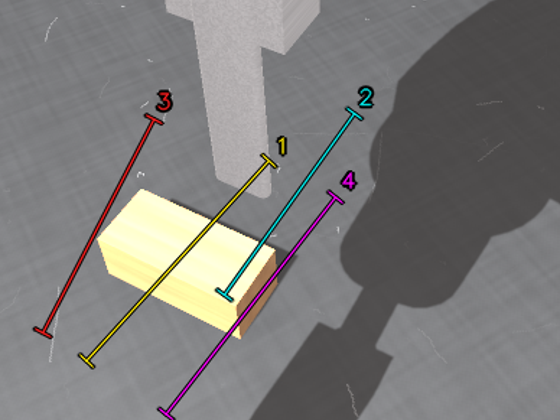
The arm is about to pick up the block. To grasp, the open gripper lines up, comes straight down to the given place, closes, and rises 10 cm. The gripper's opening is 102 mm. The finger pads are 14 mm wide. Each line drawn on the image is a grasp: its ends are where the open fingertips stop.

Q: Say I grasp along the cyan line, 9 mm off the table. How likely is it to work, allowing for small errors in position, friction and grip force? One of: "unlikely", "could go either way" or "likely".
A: unlikely
